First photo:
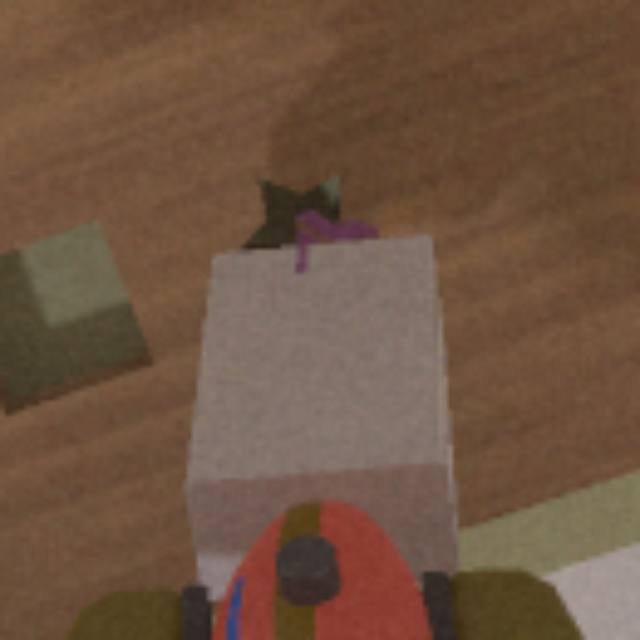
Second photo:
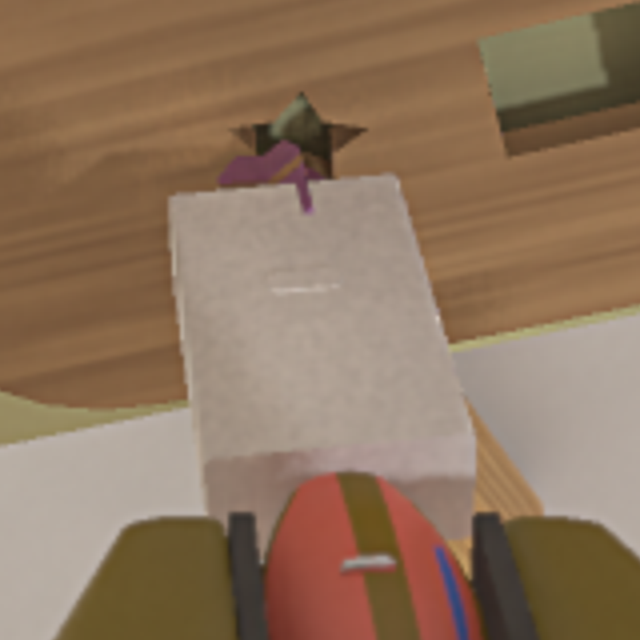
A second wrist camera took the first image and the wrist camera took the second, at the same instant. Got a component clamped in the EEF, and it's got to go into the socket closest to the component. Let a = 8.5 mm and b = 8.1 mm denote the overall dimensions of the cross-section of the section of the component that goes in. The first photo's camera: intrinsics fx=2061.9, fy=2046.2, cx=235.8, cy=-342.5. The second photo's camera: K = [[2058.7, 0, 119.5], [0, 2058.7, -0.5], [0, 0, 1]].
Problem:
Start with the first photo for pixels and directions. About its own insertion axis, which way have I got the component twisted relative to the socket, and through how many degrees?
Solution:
Clockwise, through 13.2 degrees.
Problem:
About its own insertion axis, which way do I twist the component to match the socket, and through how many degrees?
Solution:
Counterclockwise, through 13.2 degrees.
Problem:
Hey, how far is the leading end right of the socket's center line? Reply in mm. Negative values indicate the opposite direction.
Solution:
+2
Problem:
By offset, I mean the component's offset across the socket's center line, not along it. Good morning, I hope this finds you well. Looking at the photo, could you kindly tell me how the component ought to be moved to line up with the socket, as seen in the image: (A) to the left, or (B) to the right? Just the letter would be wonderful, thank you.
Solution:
A
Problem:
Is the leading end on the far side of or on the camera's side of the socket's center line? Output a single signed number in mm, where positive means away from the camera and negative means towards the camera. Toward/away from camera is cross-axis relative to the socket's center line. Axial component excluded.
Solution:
0
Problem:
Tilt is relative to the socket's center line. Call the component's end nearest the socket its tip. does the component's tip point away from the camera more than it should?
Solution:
no
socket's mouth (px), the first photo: [302, 230]
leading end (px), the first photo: [329, 242]
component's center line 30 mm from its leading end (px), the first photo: [322, 554]
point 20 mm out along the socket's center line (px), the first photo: [305, 363]
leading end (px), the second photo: [271, 173]
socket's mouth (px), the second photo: [296, 145]
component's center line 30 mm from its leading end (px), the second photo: [346, 524]
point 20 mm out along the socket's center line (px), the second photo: [326, 395]
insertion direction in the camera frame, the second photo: [-0.02, -0.65, 0.76]
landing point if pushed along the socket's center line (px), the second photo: [268, 145]
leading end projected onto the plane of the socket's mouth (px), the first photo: [328, 228]
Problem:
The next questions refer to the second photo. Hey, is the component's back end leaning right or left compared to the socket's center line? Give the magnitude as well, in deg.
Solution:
right, 3.7°
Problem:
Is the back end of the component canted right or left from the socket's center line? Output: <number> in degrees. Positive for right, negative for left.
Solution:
+3.7
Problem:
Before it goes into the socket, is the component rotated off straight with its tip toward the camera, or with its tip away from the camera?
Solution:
It's rotated with its tip away from the camera.
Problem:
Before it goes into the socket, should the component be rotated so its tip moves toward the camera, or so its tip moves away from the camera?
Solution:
It should be rotated so its tip moves toward the camera.
